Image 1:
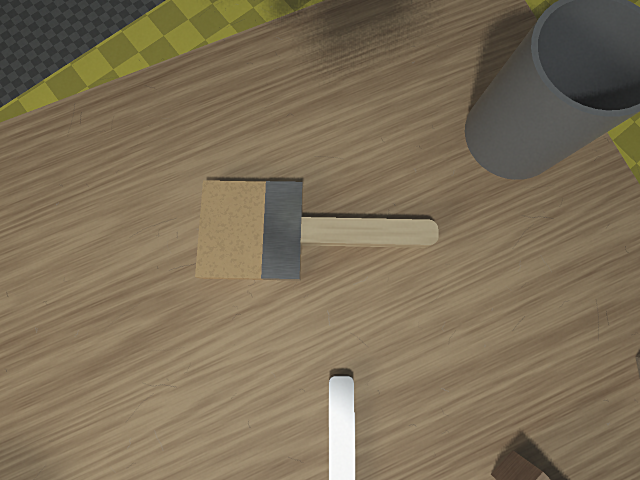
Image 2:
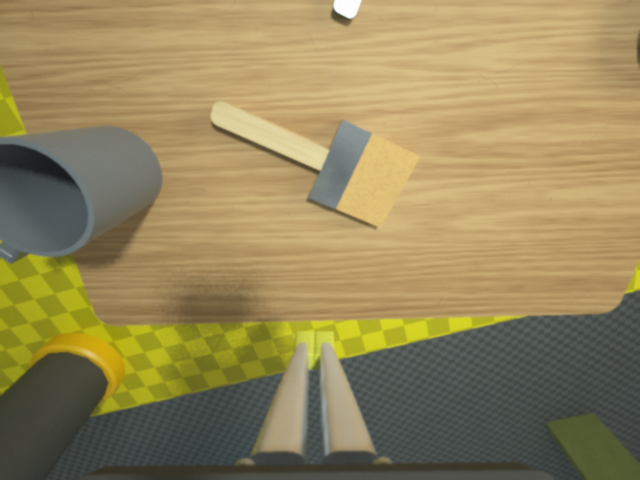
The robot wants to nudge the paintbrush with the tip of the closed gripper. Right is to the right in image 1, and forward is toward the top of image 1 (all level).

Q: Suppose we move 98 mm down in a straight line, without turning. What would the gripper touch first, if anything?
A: Nothing
